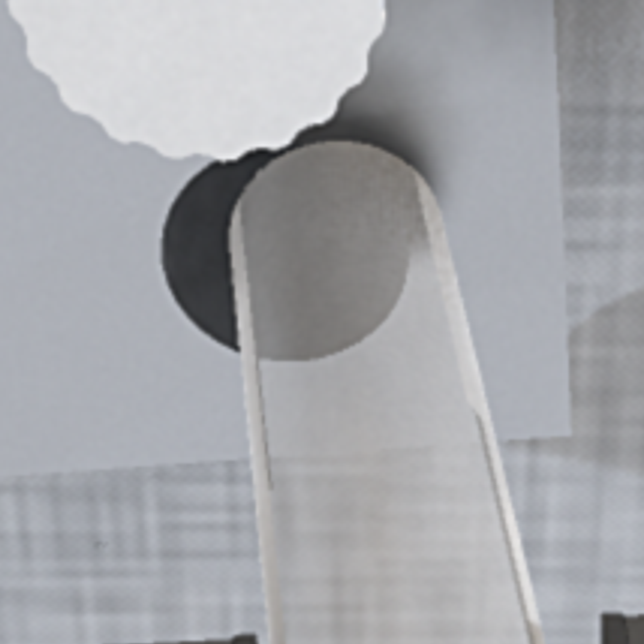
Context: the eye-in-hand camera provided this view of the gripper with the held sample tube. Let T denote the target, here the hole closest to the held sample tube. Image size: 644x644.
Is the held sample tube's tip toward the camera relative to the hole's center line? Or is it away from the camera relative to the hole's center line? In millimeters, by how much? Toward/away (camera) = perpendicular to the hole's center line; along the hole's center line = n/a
Toward, 3.3 mm

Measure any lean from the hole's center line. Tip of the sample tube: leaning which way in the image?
Left

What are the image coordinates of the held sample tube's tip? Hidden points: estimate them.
(336, 232)

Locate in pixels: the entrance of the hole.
(285, 256)

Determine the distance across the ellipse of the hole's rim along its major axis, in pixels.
248 px

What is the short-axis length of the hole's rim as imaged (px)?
217 px

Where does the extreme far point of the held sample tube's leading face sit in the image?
(335, 315)

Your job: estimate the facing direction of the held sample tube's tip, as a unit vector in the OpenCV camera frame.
[-0.17, -0.62, 0.77]

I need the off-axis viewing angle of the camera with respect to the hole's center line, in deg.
29°

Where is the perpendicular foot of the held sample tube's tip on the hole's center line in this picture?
(285, 270)

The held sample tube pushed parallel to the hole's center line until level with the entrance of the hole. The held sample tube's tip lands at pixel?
(336, 218)
